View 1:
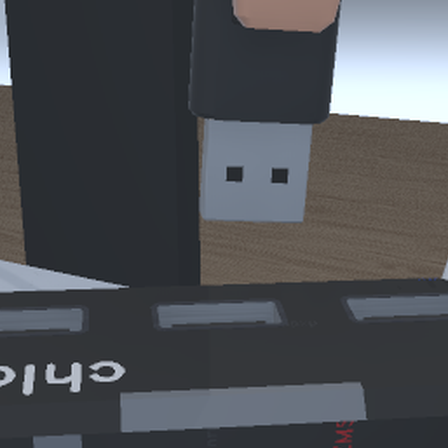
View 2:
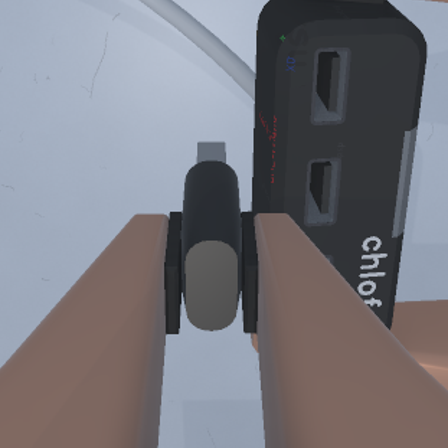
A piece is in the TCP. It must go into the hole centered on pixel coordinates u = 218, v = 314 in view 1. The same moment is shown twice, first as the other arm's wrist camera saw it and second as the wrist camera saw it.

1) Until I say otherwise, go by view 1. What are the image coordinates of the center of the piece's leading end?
[250, 217]
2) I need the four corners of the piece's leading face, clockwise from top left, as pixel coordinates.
[198, 210], [295, 213], [303, 223], [202, 220]
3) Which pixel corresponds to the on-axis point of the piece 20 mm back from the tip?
[264, 46]
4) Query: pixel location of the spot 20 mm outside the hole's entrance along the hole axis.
[223, 123]
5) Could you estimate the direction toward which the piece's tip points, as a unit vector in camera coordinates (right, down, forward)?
[-0.07, 0.94, 0.32]
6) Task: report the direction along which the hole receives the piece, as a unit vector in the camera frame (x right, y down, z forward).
[-0.02, 0.90, 0.44]
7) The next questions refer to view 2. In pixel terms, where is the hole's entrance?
[322, 192]
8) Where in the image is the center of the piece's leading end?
[211, 174]
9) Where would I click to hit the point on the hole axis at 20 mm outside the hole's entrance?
[354, 257]
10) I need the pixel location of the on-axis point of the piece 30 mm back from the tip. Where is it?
[211, 272]
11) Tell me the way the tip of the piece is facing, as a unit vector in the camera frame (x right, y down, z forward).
[-0.04, -0.39, 0.92]
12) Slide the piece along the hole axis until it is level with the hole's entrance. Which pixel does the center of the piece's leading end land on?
[209, 167]
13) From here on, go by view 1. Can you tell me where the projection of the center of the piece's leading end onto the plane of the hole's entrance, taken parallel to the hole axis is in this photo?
[249, 235]
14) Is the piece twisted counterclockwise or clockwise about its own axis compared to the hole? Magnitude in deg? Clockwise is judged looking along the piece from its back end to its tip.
0 degrees
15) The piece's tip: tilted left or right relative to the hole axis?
left
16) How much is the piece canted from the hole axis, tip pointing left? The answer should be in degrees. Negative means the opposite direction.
+2
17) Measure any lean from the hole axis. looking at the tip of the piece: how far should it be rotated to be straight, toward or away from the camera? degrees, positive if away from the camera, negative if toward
+7°
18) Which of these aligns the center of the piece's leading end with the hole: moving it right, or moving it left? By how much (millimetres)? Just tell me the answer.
left, 3.1 mm
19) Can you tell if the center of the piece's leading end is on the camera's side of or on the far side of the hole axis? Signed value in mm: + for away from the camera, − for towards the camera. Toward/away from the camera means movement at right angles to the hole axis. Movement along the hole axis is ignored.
+20.5
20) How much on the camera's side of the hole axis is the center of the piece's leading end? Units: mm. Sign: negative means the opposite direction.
-20.5
